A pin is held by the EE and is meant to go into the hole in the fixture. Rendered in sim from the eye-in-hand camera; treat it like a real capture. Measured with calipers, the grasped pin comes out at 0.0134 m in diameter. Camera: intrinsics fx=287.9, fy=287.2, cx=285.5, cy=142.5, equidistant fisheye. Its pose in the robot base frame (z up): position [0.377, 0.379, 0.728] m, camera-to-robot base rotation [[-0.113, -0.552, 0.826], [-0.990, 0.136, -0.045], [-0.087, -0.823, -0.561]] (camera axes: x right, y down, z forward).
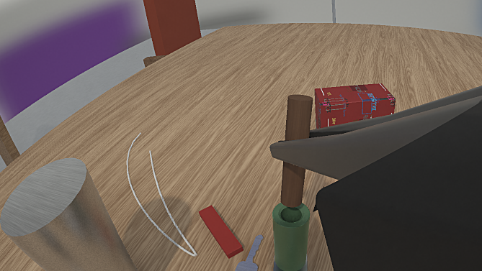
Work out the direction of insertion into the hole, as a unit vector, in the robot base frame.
[0.01, 0.08, -1.00]

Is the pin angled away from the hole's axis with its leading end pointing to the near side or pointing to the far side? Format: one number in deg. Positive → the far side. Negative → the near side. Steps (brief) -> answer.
Leading end at [291, 201]
50 mm back along its center line: [298, 125]
If it were straight, that would be at [291, 133]
The difference has a component of 9.9 px to the far side
At about 0.98 px/mm, that's 9.9 / 0.98 = 10.1 mm
Its back end leans asin(10.1 / 50) = 12° that way, so its leading end points to the near side
Answer: -12

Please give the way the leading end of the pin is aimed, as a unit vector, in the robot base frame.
[-0.18, 0.17, -0.97]
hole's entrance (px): [291, 213]
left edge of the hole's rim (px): [280, 212]
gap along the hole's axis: 9.8 mm
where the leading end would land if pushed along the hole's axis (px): [291, 211]
